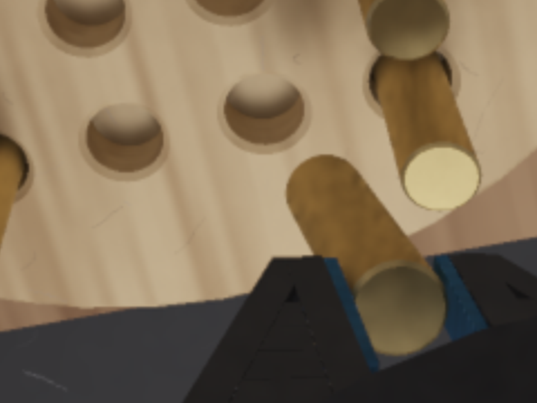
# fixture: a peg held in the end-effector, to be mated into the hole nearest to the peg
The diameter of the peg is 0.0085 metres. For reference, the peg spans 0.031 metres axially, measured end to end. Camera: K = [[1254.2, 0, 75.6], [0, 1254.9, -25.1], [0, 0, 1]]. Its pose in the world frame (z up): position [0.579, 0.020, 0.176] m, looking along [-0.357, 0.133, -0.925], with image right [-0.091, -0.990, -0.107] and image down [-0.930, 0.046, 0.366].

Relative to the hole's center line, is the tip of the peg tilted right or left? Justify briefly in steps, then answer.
Tip at (323, 191)
30 mm back along its center line: (396, 304)
If it were straight, that would be at (350, 373)
The difference has a component of 52.0 px right
At about 11.9 px/mm, that's 52.0 / 11.9 = 4.4 mm
Its back end leans asin(4.4 / 30) = 8° that way, so its tip points left
Final answer: left

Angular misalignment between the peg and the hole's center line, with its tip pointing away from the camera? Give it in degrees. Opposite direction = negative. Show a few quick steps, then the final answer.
Tip at (323, 191)
30 mm back along its center line: (396, 304)
If it were straight, that would be at (350, 373)
The difference has a component of 58.8 px closer to the camera
At about 9.65 px/mm, that's 58.8 / 9.65 = 6.1 mm
Its back end leans asin(6.1 / 30) = 12° that way, so its tip points farther from the camera
Final answer: 12

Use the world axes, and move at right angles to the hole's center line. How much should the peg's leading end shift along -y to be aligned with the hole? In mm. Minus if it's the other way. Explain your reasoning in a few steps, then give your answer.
Move right ≈ -5.9 mm, along [0.06, -1.00, 0.00]
Move farther from the camera ≈ 2.2 mm, along [-1.00, -0.06, 0.00]
y: -5.9 × -1.0 + 2.2 × -0.06 = 5.8 mm
Final answer: -5.8

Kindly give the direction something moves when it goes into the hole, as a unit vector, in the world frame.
[0.00, 0.00, -1.00]

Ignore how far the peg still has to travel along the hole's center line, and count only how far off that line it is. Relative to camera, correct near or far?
Far

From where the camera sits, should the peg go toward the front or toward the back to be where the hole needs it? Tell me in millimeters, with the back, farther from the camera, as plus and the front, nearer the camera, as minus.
+2.2 mm

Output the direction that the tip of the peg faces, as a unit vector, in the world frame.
[-0.21, 0.13, -0.97]
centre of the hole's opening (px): (264, 113)
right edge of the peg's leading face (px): (359, 186)
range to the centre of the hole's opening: 16.2 cm
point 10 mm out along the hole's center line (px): (267, 151)
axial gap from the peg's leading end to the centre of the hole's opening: 23.5 mm
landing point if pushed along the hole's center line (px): (309, 93)
